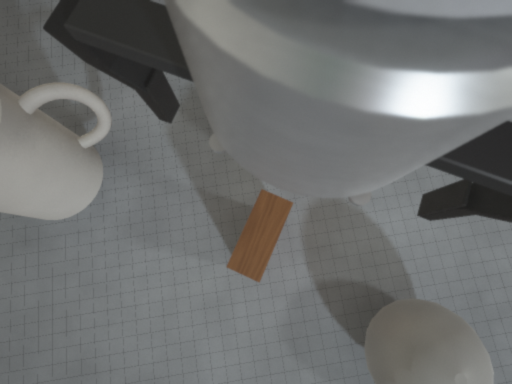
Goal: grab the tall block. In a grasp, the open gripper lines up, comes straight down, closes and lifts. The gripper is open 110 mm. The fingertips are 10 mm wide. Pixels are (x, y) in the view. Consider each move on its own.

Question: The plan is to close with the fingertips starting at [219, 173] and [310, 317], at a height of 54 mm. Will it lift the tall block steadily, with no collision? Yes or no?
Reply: Yes

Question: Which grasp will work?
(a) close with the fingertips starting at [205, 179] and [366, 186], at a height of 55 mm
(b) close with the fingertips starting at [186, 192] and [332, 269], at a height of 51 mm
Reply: (b)

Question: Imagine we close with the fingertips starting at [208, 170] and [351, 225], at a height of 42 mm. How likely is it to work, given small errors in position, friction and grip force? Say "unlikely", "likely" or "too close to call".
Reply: unlikely

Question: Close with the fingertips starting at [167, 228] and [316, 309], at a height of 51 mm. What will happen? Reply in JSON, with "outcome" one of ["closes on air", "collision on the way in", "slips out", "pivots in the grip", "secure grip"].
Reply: {"outcome": "secure grip"}

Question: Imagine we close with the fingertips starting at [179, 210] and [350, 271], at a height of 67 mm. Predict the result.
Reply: It's held firmly, and lifts cleanly.

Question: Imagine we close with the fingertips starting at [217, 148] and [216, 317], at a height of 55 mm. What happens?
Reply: The fingers miss it, and close on air.

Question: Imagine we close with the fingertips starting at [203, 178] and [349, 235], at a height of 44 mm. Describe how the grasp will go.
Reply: It's held firmly, and lifts cleanly.

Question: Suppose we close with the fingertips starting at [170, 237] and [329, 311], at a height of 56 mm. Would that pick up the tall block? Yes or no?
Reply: Yes
